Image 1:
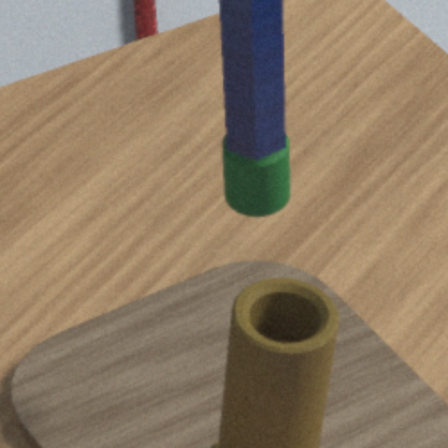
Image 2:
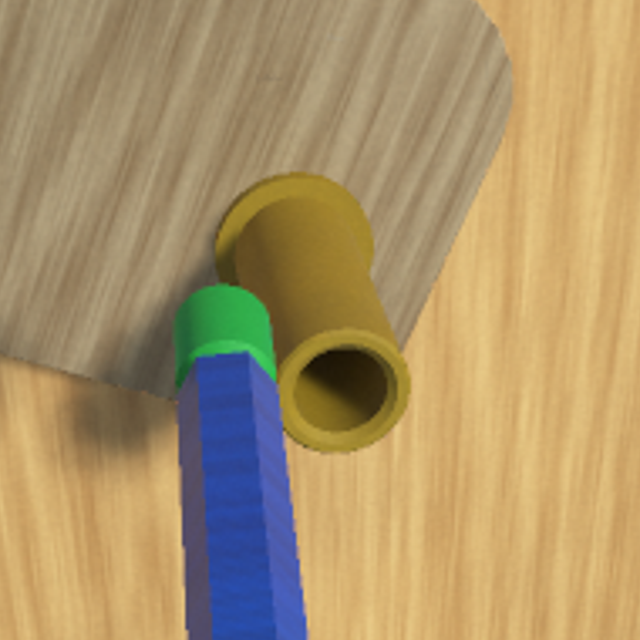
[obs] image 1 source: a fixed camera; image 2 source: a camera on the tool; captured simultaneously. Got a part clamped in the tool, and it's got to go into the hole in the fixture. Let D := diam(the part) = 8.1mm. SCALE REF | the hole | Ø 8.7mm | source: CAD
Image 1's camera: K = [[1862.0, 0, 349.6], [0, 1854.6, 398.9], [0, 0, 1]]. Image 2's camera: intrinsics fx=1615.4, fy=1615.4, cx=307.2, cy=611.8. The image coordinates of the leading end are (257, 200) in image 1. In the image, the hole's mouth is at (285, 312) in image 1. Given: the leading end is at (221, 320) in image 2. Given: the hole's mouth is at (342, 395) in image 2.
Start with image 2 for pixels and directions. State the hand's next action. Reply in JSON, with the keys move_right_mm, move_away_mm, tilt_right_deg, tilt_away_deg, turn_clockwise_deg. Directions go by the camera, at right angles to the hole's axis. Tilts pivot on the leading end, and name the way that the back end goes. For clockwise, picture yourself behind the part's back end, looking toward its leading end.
{"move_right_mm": 8.3, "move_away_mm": 12.9, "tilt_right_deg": 5, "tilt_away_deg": -4, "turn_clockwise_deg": 0}
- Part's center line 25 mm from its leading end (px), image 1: (252, 38)
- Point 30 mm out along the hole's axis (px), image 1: (311, 113)
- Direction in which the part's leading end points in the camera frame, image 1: [-0.01, 0.65, 0.76]
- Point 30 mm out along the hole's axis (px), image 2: (407, 588)
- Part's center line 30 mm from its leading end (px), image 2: (240, 552)
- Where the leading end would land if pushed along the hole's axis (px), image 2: (215, 297)
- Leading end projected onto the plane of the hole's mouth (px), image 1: (254, 227)
